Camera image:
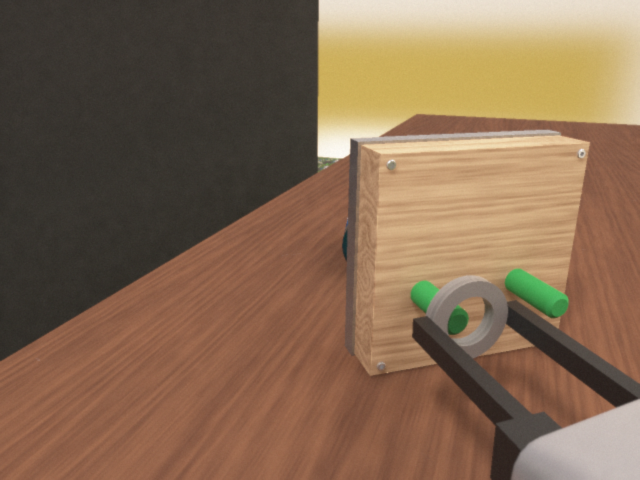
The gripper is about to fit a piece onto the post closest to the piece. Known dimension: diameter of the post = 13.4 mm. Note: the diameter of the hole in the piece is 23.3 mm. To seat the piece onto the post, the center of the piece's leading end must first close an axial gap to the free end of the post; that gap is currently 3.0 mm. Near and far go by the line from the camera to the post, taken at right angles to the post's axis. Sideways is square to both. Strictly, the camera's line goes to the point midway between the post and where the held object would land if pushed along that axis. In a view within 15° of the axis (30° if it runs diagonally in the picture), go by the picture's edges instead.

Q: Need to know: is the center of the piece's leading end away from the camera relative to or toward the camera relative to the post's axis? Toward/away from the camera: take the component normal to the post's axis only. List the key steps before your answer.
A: Leading end at (462, 314), post at (458, 323)
Gap along the axis ≈ 3.0 mm
Pushed straight on, it lands at (458, 311)
Its miss has a component of 7.7 px toward the camera
Scale that way ≈ 1.73 px/mm
Offset = 7.7 / 1.73 = 4.5 mm
Answer: Toward
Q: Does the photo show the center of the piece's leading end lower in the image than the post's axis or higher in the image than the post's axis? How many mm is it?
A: Higher, 4.2 mm
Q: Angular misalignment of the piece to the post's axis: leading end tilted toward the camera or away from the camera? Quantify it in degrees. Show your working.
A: If it were straight, the piece would be seen about 42° from end-on
It's seen about 42° from end-on
Its back end leans 42 - 42 = 0°
Answer: 0°
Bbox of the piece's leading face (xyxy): [424, 275, 498, 352]
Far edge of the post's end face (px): (464, 329)
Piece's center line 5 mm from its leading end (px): (468, 319)
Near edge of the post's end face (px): (451, 318)
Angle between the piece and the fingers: 2°
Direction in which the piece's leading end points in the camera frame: [-0.33, -0.29, 0.90]
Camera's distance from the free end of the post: 25.9 cm
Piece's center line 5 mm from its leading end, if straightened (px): (468, 319)
